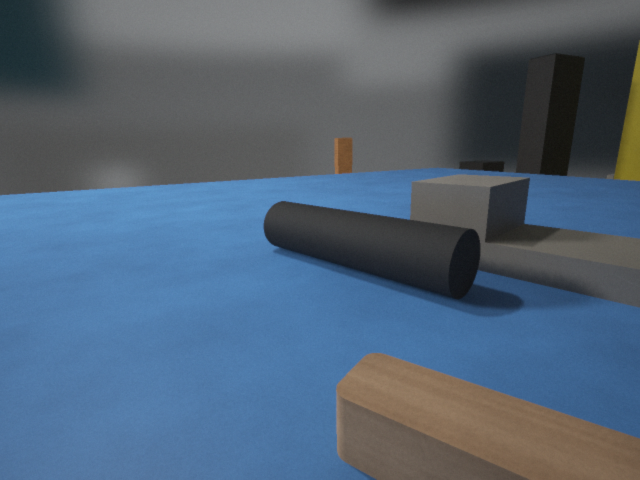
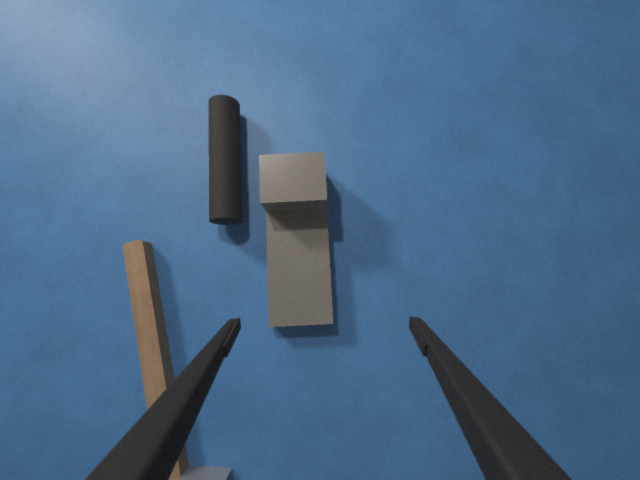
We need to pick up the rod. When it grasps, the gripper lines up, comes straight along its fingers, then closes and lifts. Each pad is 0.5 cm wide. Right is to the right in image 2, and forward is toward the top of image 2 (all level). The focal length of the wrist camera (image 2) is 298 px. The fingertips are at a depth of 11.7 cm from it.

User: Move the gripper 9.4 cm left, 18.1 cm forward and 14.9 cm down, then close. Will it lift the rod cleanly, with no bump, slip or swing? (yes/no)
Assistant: yes

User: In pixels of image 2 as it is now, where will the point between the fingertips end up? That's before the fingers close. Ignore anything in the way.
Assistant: (228, 115)

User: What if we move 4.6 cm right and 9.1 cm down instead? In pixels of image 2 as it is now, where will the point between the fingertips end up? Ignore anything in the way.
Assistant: (390, 307)

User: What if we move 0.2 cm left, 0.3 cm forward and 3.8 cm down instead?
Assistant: (320, 308)

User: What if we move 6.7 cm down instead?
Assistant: (324, 309)

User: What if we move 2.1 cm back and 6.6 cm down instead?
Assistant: (324, 346)

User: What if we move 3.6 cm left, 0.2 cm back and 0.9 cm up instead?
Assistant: (225, 331)

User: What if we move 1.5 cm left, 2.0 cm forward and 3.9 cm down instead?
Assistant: (296, 274)

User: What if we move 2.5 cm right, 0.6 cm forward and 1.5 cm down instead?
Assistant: (381, 303)
